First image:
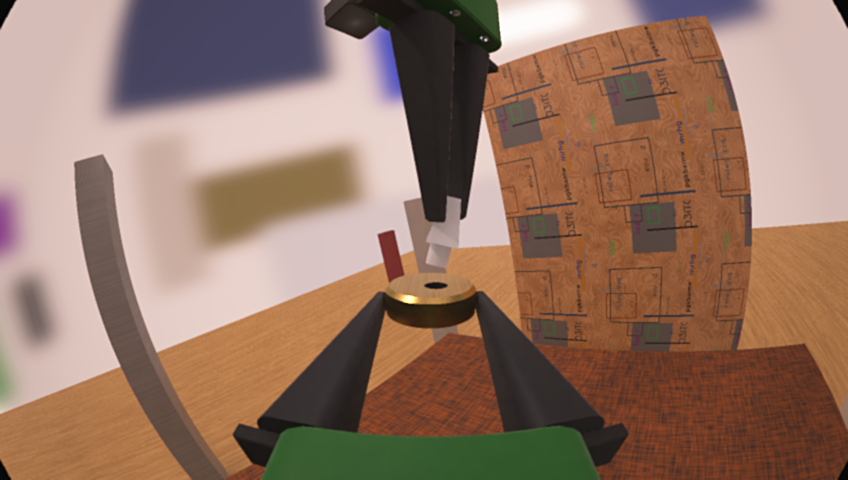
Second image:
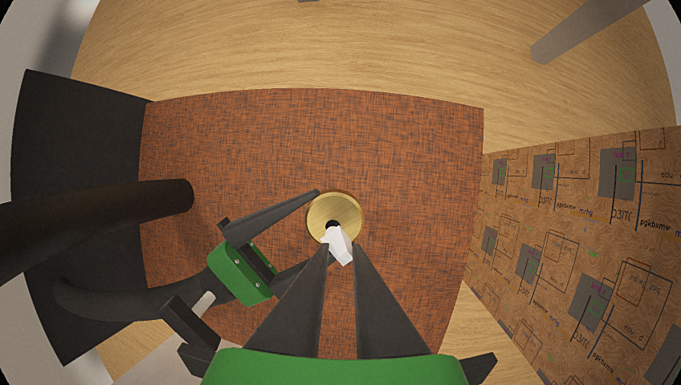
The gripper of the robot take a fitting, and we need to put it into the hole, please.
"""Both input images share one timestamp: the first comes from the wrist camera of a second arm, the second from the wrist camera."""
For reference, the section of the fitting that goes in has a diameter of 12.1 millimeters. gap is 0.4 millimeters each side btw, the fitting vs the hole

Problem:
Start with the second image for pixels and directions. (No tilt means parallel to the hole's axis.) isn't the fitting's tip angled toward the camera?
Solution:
yes
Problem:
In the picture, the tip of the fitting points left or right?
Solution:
left
